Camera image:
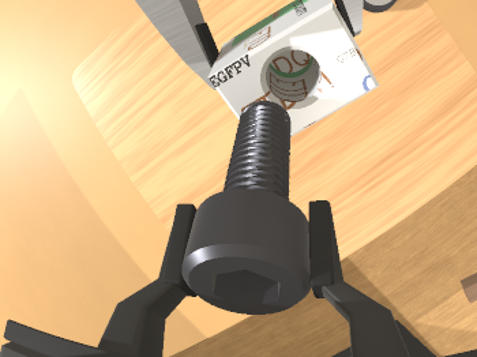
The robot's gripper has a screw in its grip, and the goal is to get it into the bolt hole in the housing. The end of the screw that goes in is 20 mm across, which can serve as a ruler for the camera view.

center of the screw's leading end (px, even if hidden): (265, 121)
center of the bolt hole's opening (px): (294, 78)
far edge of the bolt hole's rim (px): (295, 104)
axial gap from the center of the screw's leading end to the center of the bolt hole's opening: 3.4 mm
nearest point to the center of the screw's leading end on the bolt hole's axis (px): (294, 81)
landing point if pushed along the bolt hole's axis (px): (265, 117)
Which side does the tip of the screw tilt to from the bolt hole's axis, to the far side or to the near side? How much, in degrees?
near side, 6 degrees
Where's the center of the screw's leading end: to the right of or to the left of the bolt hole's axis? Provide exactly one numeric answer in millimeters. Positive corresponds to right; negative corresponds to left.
-11.8
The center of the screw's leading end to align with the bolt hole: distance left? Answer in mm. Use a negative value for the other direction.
-11.8
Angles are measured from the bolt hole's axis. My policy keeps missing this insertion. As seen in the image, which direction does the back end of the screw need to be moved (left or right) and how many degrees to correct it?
Right, 5 degrees
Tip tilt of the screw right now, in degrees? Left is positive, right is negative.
-5°
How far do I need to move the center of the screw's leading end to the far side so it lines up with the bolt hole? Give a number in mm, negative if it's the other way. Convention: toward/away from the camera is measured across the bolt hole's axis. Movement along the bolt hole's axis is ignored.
-15.5
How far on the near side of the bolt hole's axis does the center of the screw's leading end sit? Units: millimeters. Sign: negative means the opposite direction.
-15.5
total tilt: 8 degrees
